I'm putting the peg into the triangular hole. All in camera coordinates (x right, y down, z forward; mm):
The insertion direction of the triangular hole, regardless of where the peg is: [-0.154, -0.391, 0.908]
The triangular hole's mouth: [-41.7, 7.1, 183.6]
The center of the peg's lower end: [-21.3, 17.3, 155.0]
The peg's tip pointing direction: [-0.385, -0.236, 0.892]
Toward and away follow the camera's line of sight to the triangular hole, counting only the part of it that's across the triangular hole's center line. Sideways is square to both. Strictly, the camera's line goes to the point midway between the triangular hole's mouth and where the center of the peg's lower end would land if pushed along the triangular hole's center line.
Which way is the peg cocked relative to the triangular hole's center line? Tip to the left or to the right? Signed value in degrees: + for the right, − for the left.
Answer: -13

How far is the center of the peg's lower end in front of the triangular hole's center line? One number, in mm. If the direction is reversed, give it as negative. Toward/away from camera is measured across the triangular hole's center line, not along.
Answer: 3.5

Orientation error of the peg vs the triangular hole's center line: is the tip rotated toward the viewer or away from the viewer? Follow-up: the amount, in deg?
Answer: away, 9°

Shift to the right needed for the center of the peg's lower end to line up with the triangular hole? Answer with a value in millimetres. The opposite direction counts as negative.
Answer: -15.3
